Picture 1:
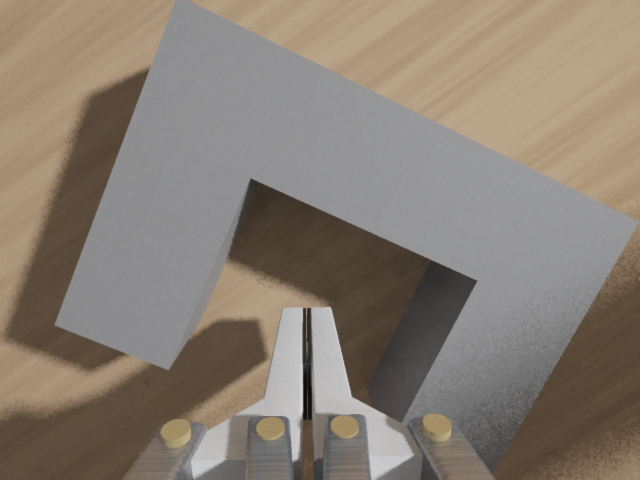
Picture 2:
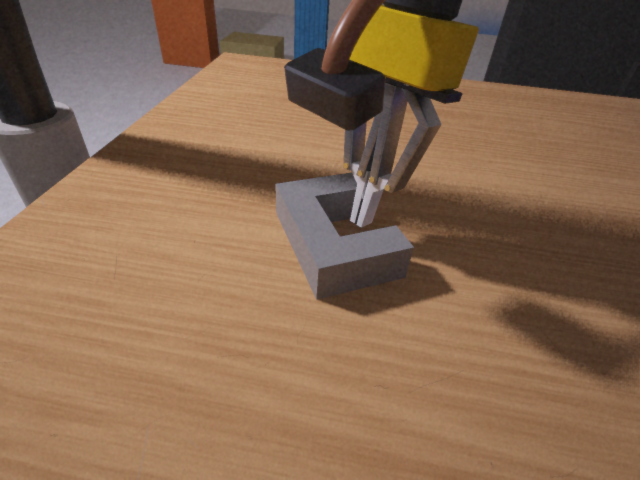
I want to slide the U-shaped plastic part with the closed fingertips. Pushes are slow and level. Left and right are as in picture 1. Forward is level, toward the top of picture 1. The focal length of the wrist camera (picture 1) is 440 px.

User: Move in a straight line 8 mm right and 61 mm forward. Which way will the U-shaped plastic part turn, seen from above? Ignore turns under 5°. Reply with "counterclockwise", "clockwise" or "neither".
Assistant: clockwise

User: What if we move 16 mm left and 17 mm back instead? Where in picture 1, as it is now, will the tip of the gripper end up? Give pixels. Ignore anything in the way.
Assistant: (246, 390)

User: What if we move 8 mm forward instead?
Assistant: (306, 303)

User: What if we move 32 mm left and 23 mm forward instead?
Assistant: (180, 248)
